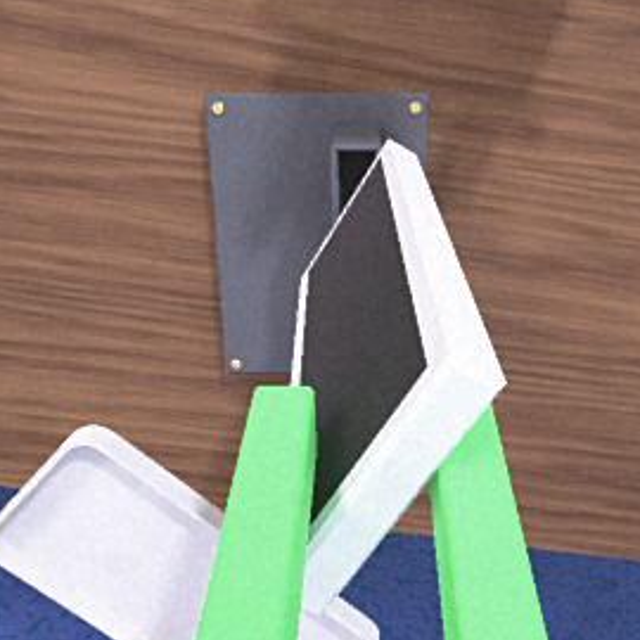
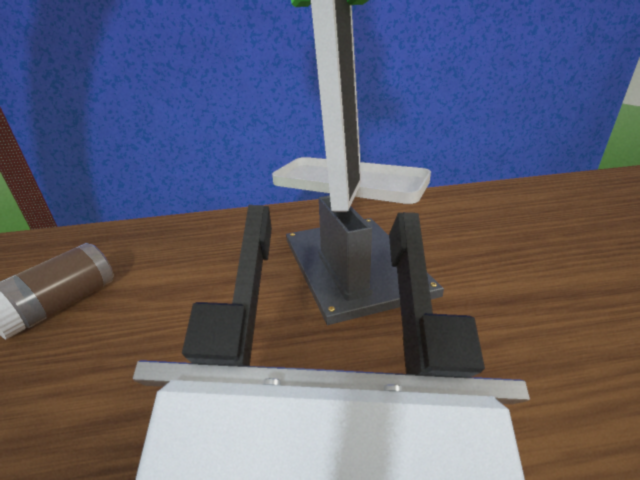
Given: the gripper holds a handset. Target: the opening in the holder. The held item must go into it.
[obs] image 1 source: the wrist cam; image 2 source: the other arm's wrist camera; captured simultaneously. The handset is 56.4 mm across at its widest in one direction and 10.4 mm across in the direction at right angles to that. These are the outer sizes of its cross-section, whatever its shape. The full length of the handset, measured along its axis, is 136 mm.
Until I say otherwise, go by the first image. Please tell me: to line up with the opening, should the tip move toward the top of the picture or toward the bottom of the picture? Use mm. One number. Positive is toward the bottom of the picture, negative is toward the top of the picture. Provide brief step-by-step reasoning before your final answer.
Tip at (356, 217), opening at (357, 235)
Gap along the axis ≈ 15.0 mm
Pushed straight in, it lands at (357, 206)
Its miss has a component of 28.6 px toward the top of the picture
Scale that way ≈ 2.74 px/mm
Offset = 28.6 / 2.74 = 10.4 mm
Final answer: 10.4

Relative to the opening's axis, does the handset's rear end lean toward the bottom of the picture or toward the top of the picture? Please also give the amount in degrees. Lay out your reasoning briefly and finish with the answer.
Tip at (356, 217)
50 mm back along its center line: (361, 280)
If it were straight, that would be at (354, 265)
The difference has a component of 15.8 px toward the bottom of the picture
At about 3.52 px/mm, that's 15.8 / 3.52 = 4.5 mm
Its rear end leans asin(4.5 / 50) = 5° that way, so its tip points toward the top of the picture
Final answer: Down, 5 degrees

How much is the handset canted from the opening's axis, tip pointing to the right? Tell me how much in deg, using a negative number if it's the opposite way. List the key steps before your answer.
Tip at (356, 217)
50 mm back along its center line: (361, 280)
If it were straight, that would be at (354, 265)
The difference has a component of 7.6 px to the right
At about 3.73 px/mm, that's 7.6 / 3.73 = 2.0 mm
Its rear end leans asin(2.0 / 50) = 2° that way, so its tip points to the left
Final answer: -2

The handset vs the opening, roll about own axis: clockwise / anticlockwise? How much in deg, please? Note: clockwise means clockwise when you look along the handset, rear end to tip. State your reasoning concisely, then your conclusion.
Across its tip, its midline runs from (346, 212) to (366, 223)
Matched to the opening, that would run from (345, 217) to (368, 217)
So it's rolled about 31° clockwise
Final answer: Clockwise, 31 degrees

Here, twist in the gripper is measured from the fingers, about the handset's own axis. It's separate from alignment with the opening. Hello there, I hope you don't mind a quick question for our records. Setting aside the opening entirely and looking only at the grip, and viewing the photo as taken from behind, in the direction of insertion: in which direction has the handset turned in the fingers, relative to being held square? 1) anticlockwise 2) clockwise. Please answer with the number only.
2

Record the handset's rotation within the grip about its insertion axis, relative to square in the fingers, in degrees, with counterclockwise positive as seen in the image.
-31°
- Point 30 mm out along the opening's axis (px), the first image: (356, 261)
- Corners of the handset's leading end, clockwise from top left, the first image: (389, 143), (409, 155), (326, 286), (306, 276)
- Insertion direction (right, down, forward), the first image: [-0.01, -0.34, 0.94]
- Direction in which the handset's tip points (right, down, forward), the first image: [-0.05, -0.42, 0.91]
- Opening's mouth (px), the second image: (342, 210)
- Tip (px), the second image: (348, 196)
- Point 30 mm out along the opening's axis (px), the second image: (342, 171)
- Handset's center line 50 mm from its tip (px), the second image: (342, 120)
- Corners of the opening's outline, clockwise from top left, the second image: (321, 197), (337, 195), (367, 226), (349, 230)
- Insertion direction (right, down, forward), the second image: [0.06, 0.86, 0.50]
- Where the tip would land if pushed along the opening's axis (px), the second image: (348, 216)

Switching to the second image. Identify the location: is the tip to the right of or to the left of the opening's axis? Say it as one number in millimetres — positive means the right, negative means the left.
3.7

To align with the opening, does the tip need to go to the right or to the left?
Left
